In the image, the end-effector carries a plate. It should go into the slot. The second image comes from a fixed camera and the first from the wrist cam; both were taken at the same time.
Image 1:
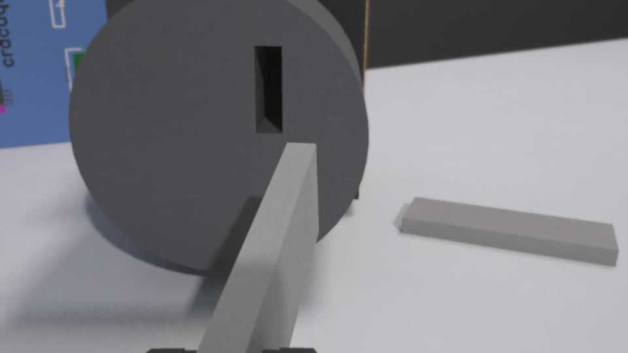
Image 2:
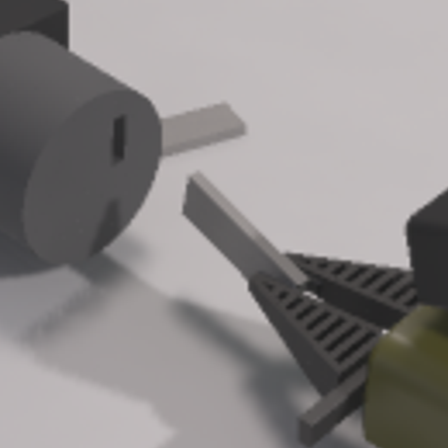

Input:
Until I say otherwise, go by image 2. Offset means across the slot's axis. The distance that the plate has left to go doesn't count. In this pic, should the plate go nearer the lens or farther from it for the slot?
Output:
Nearer
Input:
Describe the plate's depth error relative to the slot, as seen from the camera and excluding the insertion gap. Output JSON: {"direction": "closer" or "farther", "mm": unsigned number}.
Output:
{"direction": "farther", "mm": 16.8}
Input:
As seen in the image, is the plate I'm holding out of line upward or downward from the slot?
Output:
downward
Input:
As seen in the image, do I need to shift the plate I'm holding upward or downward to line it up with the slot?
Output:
upward
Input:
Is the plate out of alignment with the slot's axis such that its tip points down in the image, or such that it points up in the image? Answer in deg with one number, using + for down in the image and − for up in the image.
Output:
-11
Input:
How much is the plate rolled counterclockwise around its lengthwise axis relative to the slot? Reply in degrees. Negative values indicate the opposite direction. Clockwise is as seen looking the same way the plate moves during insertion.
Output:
+1
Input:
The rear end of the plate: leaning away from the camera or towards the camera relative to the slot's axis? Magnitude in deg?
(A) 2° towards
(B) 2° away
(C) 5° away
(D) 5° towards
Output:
B
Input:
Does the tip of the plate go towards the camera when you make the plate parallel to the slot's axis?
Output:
No
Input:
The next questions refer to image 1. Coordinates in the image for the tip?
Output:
(303, 188)
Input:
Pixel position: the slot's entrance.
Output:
(268, 90)
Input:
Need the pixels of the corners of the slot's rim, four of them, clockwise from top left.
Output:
(254, 45), (282, 46), (282, 133), (256, 133)
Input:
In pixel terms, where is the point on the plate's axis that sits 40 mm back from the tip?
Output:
(257, 328)
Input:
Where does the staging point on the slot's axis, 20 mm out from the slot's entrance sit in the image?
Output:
(258, 110)
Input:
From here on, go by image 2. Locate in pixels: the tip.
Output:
(190, 191)
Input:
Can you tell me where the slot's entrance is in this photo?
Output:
(118, 140)
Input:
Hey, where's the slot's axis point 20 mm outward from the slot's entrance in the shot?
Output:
(154, 162)
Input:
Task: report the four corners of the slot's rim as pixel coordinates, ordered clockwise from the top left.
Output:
(112, 120), (125, 113), (124, 159), (112, 166)
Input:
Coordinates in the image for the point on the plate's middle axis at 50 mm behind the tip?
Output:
(271, 274)
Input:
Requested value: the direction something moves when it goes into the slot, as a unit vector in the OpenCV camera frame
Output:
[-0.70, -0.52, 0.48]
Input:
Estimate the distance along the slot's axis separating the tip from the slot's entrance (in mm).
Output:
29.9 mm
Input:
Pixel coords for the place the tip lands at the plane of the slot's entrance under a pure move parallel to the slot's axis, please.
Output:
(137, 158)
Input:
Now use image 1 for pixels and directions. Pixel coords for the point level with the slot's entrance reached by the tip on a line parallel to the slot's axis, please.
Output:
(310, 145)
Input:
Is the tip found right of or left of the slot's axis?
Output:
Right
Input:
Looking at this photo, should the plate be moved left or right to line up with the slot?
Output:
It should be moved left.
